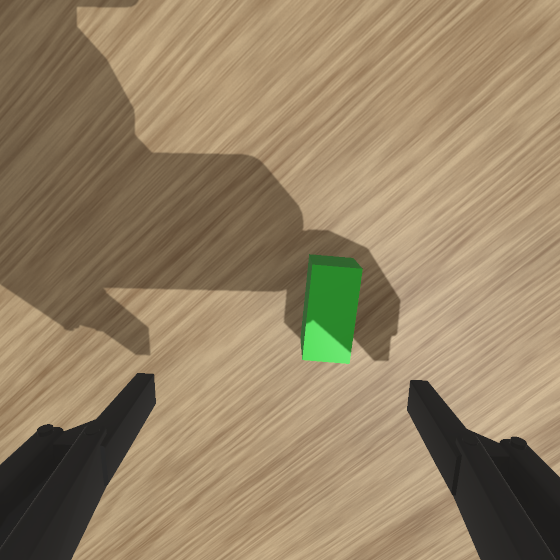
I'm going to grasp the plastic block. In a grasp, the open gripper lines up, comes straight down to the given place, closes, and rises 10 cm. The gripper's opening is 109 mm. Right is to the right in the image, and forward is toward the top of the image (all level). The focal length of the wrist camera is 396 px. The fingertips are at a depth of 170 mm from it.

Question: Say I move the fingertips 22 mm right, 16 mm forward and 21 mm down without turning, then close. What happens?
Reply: It's held firmly, and lifts cleanly.

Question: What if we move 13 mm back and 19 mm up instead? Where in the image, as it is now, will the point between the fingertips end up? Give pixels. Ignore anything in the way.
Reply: (280, 449)
